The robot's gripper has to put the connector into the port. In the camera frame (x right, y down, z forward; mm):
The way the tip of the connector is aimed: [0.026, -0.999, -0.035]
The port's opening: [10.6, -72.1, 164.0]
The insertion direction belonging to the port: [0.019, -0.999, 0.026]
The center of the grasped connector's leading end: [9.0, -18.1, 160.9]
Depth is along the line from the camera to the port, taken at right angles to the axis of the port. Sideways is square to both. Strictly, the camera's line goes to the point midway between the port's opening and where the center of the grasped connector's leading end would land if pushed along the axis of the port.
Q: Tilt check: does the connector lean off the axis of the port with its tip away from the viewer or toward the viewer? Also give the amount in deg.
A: 3° toward

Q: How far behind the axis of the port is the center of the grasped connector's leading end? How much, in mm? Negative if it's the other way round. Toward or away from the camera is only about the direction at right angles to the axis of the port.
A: -1.7

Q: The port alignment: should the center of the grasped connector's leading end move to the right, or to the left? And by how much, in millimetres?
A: 0.4 mm right
